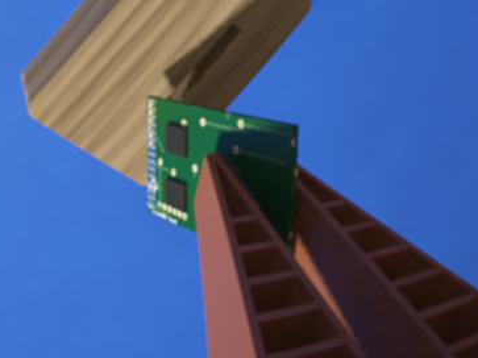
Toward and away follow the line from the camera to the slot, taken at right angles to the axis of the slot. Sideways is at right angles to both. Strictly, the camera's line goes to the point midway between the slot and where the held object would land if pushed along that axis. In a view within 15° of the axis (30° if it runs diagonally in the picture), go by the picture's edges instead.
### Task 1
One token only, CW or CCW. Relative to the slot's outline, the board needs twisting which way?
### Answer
CW

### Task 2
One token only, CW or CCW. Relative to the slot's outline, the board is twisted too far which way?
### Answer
CCW

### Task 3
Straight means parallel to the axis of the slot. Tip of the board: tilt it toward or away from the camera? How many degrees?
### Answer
Toward, 8.2°

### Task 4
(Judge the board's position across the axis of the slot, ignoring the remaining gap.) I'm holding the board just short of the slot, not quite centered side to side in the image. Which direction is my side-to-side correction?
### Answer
Rightward.

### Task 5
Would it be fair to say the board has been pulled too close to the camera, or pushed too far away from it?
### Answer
pushed

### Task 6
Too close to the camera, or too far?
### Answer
Too far.

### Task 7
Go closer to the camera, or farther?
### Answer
Closer.

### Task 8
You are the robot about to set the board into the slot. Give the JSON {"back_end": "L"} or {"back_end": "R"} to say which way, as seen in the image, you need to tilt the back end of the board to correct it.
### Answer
{"back_end": "L"}

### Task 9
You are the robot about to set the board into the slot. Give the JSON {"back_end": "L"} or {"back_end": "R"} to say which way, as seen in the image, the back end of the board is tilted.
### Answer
{"back_end": "R"}
